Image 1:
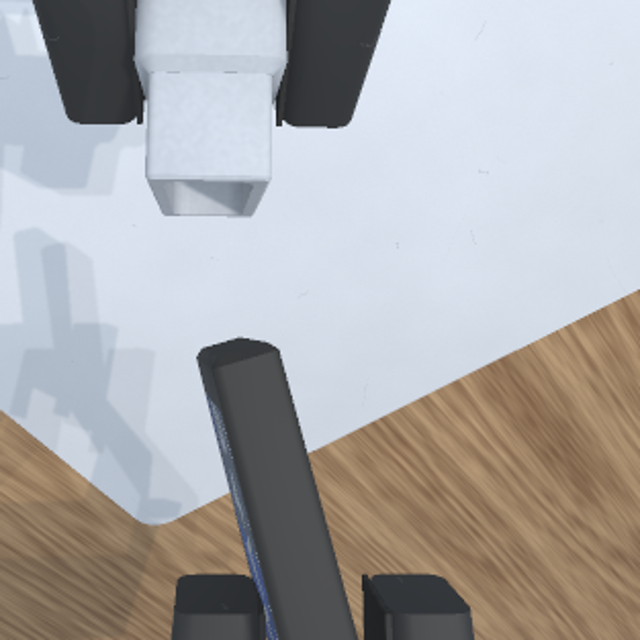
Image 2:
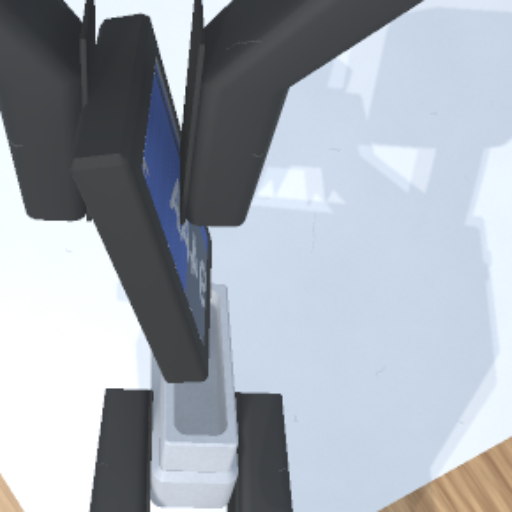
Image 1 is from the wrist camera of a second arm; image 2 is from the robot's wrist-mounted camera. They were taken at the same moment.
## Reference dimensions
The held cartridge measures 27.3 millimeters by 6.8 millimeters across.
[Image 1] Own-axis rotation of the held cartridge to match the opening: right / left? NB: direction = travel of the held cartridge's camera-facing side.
Left
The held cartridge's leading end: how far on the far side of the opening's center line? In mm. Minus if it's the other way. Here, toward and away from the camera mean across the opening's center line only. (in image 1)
-0.6
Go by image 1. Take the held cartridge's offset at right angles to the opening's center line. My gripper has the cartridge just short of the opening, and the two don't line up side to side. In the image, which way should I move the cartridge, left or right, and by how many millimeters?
Left, 2.7 mm
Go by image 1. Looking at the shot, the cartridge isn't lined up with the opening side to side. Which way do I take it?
Left
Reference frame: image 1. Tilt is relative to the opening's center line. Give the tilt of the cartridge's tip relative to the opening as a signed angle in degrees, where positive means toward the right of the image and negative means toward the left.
-16°
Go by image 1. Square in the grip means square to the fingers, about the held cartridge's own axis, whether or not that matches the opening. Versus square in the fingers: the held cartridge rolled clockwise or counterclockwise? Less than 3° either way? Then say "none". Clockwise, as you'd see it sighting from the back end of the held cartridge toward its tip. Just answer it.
Clockwise
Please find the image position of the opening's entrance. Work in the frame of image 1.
(208, 201)
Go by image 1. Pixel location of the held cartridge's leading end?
(230, 345)
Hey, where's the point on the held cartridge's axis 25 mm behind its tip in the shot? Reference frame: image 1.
(293, 590)
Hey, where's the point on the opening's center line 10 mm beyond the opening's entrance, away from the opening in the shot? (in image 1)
(206, 289)
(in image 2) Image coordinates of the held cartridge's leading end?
(190, 308)
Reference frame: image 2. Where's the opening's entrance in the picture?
(198, 356)
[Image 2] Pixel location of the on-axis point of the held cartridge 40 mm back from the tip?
(128, 128)
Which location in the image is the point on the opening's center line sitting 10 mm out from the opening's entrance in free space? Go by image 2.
(203, 326)
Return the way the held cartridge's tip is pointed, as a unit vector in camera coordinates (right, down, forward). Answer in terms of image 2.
[0.22, 0.67, 0.71]
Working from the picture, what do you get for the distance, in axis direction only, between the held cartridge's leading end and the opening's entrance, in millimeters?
16.0 mm
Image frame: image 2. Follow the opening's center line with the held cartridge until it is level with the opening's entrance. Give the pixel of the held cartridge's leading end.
(183, 358)
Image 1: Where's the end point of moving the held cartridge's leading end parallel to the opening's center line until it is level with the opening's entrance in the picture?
(231, 200)
